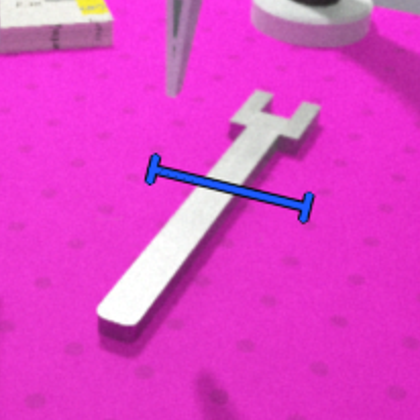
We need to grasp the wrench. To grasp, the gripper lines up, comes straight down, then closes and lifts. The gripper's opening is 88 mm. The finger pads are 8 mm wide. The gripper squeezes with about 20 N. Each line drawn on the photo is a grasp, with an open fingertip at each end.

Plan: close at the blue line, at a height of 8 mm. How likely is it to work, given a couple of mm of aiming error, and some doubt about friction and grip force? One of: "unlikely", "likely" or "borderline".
likely
